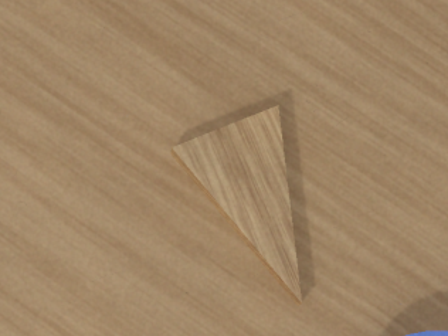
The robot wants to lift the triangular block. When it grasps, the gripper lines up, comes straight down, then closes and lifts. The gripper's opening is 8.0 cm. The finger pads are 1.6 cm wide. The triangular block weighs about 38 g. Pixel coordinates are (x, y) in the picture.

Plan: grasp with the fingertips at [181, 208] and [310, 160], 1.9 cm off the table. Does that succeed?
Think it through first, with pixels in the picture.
Way in: clear.
Between the pads: nothing. They close 0.2 cm short of it.
Answer: No.
